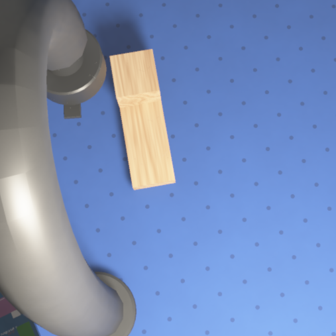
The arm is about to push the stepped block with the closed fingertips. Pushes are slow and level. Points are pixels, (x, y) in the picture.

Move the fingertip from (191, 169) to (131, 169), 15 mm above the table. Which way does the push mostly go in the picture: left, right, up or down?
left

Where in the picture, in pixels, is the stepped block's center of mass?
(140, 104)

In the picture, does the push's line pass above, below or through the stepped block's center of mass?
Below it

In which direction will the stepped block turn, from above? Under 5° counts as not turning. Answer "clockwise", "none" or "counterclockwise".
clockwise
